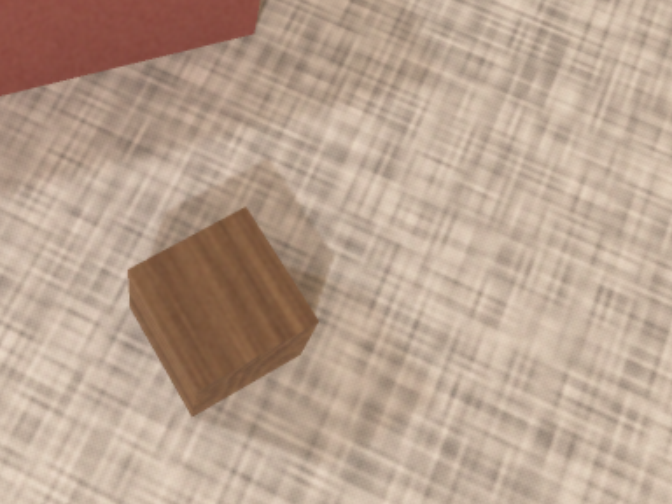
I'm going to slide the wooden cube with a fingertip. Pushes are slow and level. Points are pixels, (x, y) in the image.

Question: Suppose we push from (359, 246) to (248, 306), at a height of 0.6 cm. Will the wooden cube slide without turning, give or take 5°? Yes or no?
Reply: Yes
